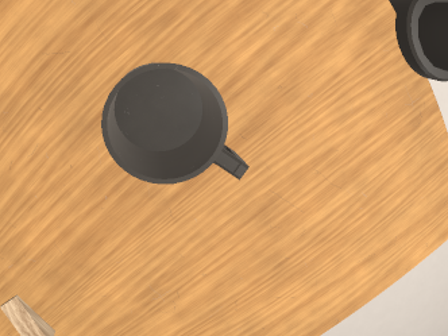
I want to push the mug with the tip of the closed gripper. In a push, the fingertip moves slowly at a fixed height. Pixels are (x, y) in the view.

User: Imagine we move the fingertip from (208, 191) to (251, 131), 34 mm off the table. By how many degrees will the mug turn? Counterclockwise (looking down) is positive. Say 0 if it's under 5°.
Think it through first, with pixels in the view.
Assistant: In the view, it goes mostly up.
The center of mass is at (168, 119).
The push's line passes right of the center of mass.
Pushing up, right of the center of mass, turns it counterclockwise.
Answer: 34
